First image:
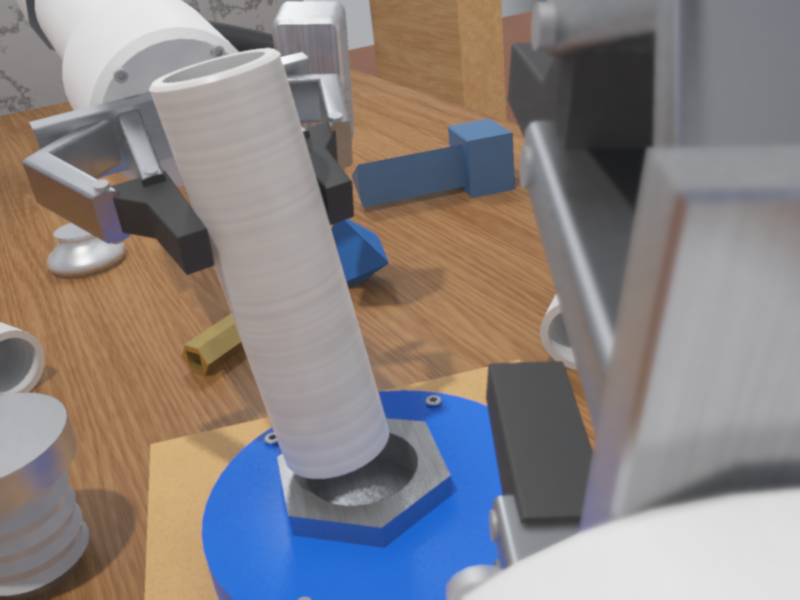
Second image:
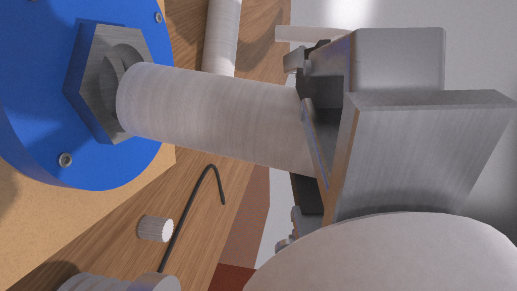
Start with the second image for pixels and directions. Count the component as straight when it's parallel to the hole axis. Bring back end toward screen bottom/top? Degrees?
Toward screen top, 6.9°

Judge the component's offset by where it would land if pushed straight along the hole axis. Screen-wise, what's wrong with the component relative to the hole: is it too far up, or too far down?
It's too far down on the screen.

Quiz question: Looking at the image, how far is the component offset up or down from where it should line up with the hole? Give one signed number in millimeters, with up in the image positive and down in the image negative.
-7.2 mm

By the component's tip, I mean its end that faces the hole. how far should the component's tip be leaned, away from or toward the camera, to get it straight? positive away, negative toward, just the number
-2.3°

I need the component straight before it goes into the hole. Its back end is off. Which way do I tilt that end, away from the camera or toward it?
Away from the camera.

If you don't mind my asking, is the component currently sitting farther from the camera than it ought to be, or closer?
closer

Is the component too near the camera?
Yes
